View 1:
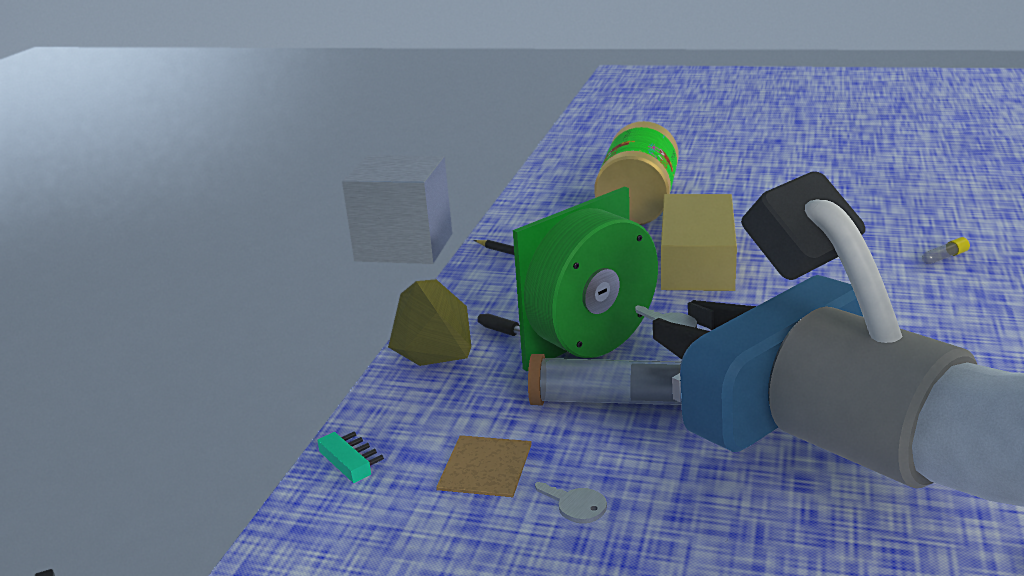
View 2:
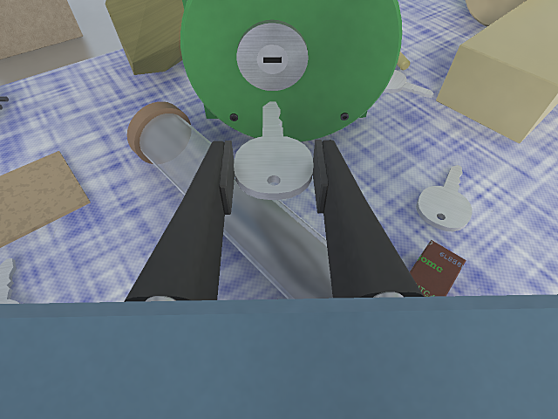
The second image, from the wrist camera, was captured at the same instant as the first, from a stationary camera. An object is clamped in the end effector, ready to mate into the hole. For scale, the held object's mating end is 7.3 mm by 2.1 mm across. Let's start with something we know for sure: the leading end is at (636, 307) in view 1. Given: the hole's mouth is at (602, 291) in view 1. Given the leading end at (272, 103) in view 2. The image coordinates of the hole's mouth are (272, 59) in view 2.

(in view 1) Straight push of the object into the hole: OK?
Yes. It's lined up and straight, so guide it straight in.
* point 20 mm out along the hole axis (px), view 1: (624, 301)
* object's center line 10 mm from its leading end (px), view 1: (648, 312)
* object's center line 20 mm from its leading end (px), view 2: (273, 140)
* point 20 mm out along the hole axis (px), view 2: (272, 87)
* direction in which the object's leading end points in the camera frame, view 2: [-0.02, -0.80, 0.60]
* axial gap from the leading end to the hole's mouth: 30.4 mm
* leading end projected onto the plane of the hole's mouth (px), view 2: (272, 59)
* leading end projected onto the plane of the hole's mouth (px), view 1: (602, 291)
